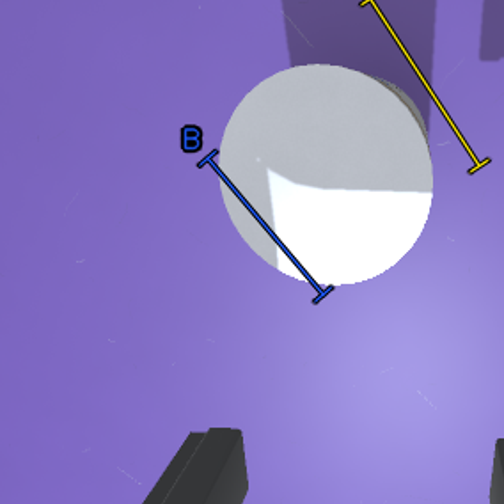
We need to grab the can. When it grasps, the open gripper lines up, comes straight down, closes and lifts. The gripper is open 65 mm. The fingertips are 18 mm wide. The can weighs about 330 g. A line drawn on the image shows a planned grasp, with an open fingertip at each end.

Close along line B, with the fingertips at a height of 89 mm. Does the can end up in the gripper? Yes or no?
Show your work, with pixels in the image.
Open fingertips: (207, 158) and (323, 294)
Way in: clear.
The fingers overlap it by 33 mm from their tips.
They meet a corner or a slope.
That's too steep for friction to hold.
Answer: No
